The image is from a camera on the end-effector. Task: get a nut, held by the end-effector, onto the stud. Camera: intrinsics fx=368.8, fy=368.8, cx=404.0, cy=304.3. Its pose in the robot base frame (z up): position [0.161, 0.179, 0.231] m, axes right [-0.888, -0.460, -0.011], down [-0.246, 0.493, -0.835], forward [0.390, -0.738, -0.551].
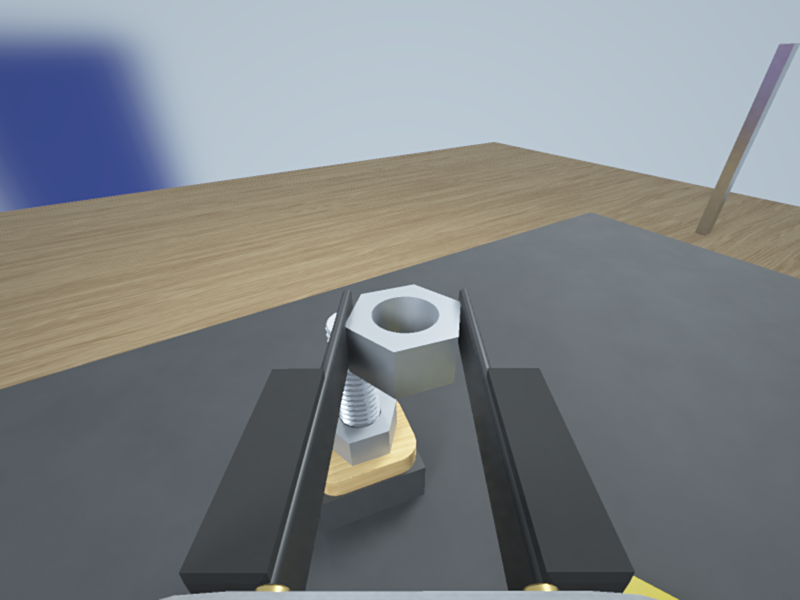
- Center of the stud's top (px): (350, 321)
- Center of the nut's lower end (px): (405, 358)
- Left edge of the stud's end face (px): (327, 323)
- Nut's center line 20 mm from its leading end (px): (405, 314)
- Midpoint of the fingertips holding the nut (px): (405, 312)
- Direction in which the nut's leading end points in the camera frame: [0.00, 0.85, 0.52]
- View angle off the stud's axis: 54.5 deg
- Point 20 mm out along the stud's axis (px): (345, 285)
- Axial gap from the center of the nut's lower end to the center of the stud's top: 8.8 mm
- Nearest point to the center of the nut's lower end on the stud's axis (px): (348, 306)
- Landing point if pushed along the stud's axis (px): (405, 374)
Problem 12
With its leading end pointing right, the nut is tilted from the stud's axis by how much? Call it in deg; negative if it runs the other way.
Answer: -0.6
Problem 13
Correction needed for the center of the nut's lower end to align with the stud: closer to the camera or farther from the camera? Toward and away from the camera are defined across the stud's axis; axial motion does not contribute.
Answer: Farther
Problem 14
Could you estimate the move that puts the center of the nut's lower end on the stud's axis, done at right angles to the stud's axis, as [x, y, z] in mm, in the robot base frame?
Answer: [40.5, -20.0, 0.0]
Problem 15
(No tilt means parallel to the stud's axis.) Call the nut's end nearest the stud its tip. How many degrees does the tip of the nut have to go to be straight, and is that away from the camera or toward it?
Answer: 2.1°, away from the camera
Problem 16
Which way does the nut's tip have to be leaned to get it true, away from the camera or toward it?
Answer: Away
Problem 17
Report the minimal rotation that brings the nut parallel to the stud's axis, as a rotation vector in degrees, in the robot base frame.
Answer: [-2, -1, 0]
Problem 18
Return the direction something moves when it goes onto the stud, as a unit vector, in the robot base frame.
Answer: [0.00, 0.00, -1.00]
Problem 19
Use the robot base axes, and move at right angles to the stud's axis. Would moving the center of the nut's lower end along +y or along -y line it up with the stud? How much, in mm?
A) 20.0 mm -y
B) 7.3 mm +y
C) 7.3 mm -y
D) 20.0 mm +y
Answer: A
